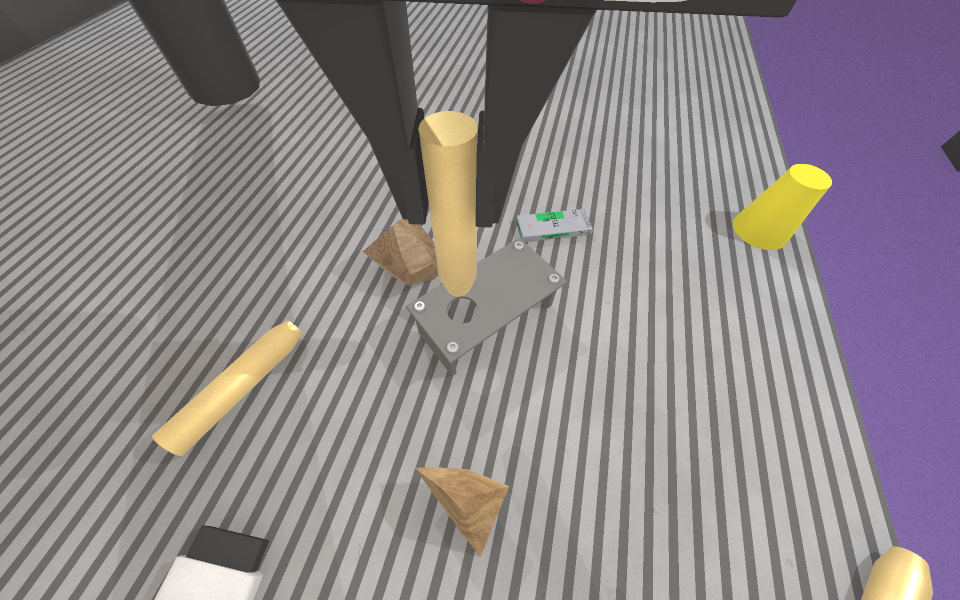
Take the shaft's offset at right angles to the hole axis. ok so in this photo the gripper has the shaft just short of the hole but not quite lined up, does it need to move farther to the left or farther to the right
farther to the right

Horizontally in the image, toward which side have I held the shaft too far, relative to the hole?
The left.

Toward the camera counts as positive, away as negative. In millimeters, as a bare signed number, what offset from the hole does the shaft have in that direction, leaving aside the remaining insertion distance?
5
